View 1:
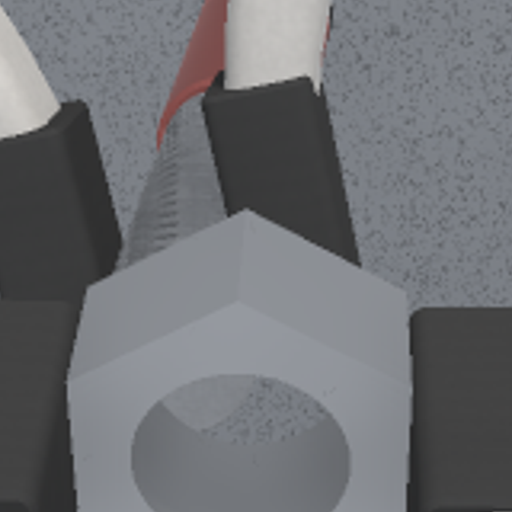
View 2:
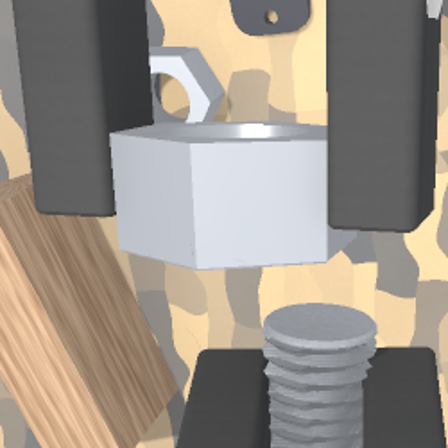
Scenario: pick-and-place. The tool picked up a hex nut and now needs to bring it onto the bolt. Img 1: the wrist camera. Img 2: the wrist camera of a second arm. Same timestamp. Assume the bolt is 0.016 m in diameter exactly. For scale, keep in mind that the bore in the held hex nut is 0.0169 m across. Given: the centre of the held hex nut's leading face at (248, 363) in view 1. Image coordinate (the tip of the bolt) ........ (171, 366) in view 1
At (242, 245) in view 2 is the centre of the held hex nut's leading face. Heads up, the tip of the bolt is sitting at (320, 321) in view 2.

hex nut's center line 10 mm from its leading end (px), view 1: (242, 435)
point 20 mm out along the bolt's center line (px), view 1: (136, 492)
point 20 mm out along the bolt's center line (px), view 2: (325, 171)
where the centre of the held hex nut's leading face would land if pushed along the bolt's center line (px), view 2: (242, 333)
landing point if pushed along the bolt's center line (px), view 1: (261, 296)
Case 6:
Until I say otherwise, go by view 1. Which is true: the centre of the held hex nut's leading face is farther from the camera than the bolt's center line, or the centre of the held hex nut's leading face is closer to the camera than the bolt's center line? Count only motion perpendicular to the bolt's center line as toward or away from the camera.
closer
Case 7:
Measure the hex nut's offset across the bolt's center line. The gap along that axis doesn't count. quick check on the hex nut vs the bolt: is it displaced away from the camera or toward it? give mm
toward the camera, 9.4 mm
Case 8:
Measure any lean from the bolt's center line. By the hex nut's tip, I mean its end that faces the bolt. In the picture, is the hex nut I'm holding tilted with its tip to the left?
Yes
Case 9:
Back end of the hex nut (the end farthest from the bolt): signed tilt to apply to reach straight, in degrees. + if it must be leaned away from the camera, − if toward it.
-3°
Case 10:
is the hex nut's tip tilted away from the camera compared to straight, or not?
no
